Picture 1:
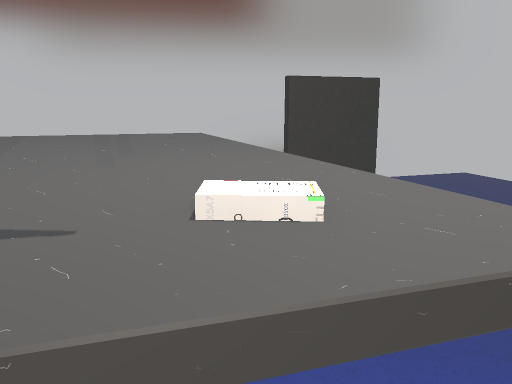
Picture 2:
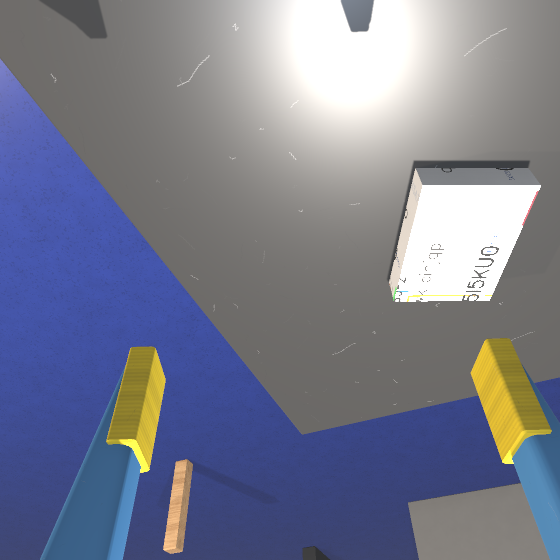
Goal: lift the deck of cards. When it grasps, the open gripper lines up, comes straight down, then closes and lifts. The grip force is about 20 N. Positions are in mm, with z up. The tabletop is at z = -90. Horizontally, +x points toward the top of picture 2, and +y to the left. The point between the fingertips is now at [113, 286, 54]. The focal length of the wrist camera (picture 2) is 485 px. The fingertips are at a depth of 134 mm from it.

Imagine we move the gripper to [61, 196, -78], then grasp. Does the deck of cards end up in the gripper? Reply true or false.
true

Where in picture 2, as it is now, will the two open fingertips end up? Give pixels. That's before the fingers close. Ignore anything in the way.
[379, 221] and [538, 217]

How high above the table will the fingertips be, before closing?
12 mm
